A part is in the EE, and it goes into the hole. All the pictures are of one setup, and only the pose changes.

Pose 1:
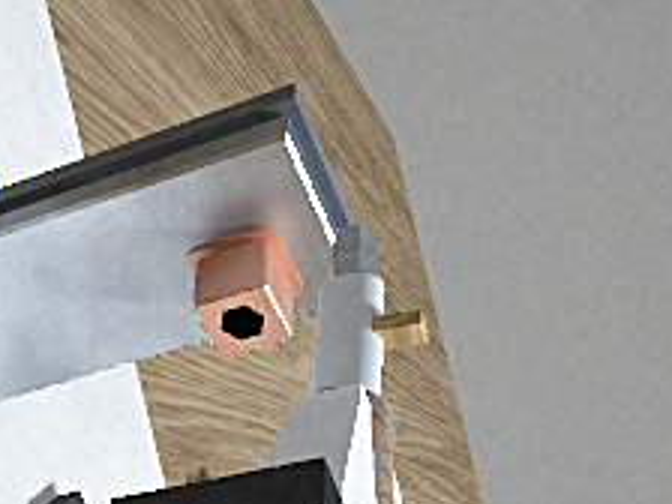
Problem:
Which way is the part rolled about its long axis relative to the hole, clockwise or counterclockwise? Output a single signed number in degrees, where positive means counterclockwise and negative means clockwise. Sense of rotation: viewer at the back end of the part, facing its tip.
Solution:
-5

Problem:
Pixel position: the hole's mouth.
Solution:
[242, 323]

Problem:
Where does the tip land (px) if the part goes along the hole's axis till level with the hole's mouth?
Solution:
[354, 233]

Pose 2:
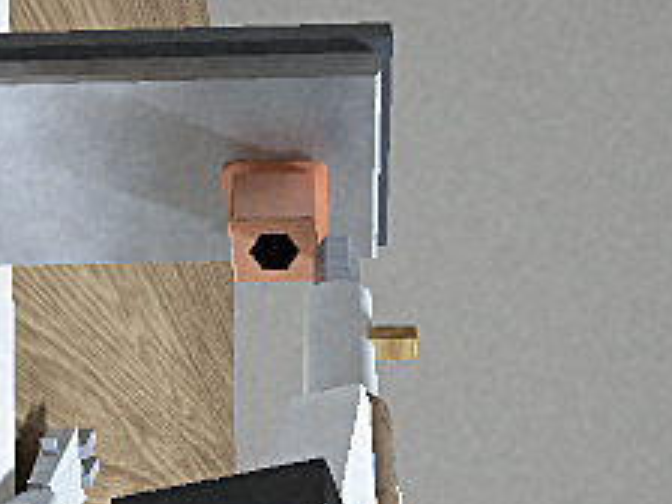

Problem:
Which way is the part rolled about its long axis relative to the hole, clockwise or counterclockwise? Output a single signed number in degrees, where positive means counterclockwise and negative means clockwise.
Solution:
0

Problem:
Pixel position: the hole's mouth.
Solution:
[274, 251]

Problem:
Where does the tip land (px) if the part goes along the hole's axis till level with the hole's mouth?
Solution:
[335, 247]

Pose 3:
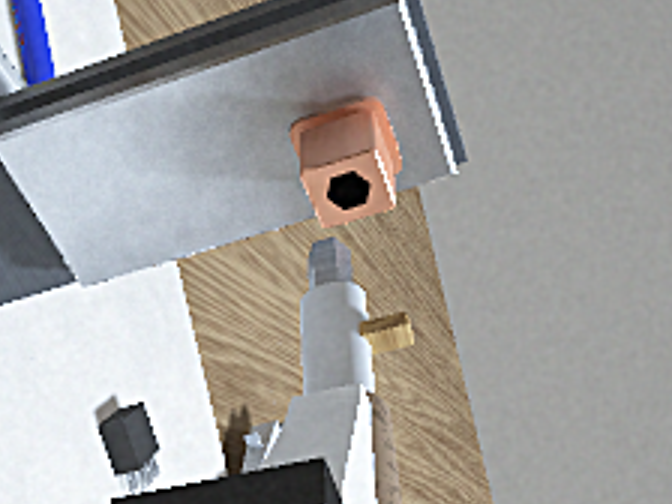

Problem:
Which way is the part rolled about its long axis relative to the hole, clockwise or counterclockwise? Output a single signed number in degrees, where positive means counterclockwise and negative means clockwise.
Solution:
-4

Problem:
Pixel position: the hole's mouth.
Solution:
[348, 191]

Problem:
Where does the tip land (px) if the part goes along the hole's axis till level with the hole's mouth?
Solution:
[326, 187]

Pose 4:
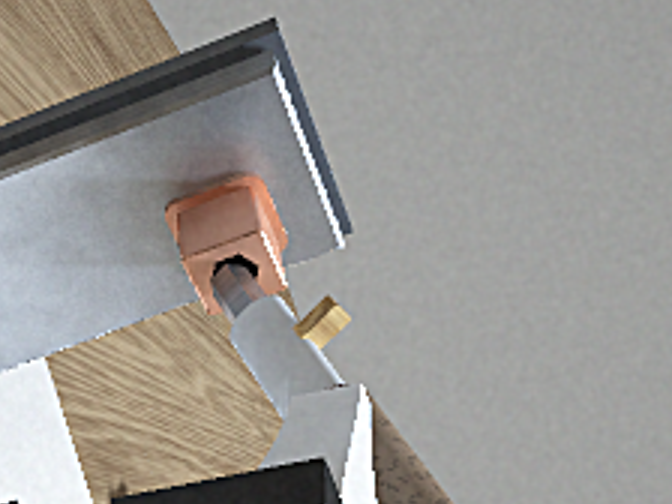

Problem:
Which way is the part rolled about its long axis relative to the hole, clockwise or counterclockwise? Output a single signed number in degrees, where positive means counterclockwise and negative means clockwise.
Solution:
18

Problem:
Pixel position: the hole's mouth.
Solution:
[235, 275]

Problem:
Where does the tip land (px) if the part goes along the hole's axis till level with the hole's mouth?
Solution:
[228, 277]

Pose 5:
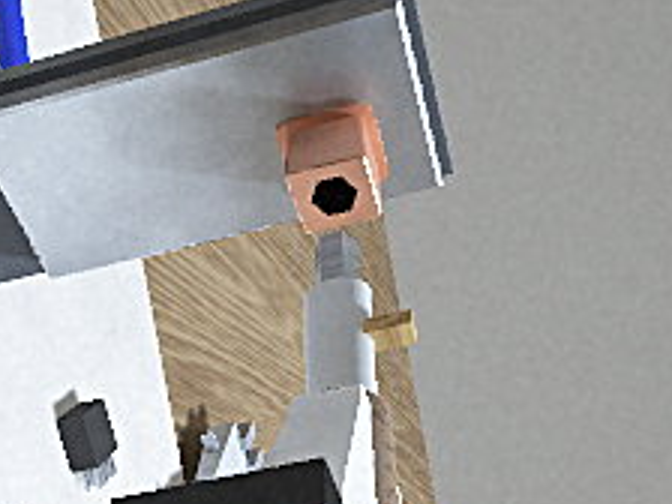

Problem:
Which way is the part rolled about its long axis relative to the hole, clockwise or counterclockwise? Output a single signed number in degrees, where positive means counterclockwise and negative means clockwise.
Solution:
0

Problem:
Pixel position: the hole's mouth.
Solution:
[334, 196]

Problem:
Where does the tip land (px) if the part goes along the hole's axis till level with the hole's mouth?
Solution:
[334, 196]

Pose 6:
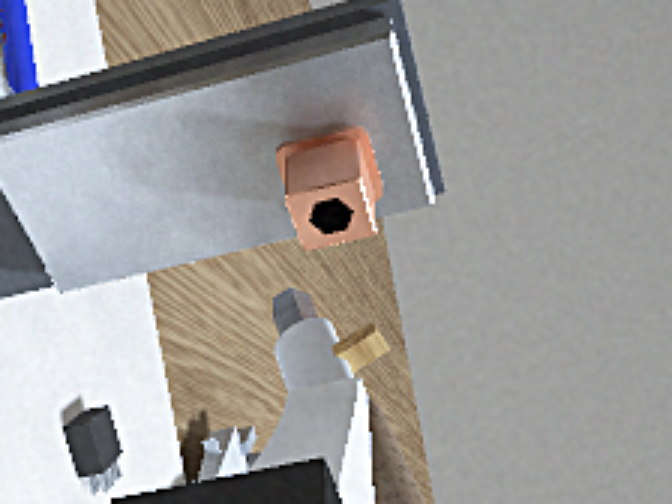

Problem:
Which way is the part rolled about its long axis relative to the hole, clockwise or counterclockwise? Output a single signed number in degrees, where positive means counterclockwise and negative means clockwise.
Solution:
13

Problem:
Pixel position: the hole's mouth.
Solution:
[331, 216]

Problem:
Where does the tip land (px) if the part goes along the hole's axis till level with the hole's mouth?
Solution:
[291, 228]

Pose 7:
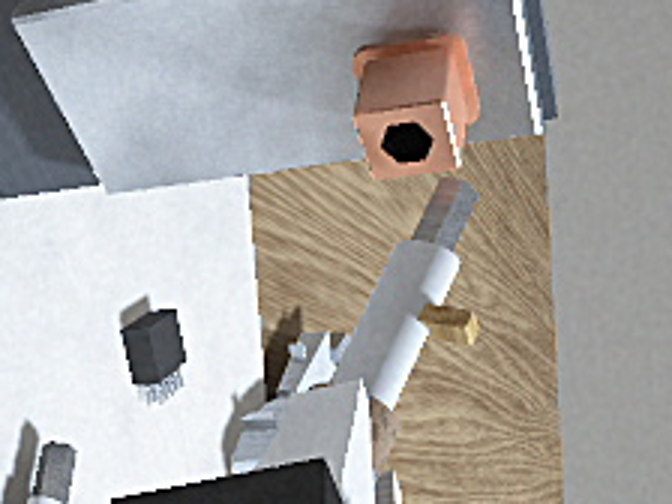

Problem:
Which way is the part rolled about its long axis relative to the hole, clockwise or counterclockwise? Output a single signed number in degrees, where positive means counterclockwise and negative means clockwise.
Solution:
-1

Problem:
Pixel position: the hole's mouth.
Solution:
[406, 143]

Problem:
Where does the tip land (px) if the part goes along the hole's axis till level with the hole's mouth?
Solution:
[459, 167]

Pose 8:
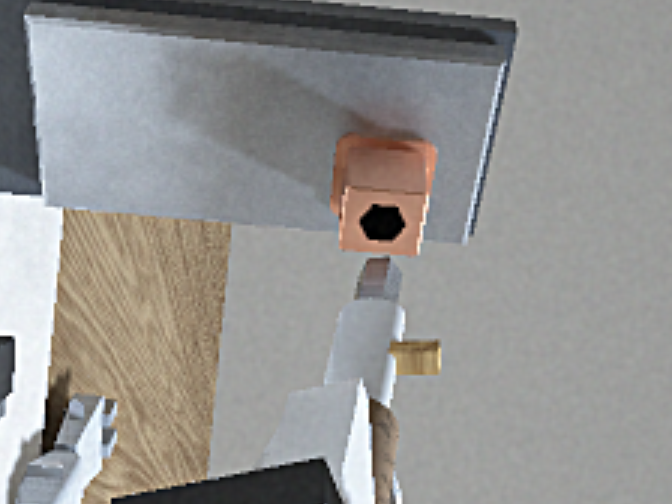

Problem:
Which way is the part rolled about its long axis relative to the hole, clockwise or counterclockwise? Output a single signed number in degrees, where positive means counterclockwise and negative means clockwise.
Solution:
13

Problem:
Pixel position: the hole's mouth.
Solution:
[382, 223]

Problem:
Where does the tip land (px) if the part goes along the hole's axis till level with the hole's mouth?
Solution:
[381, 233]
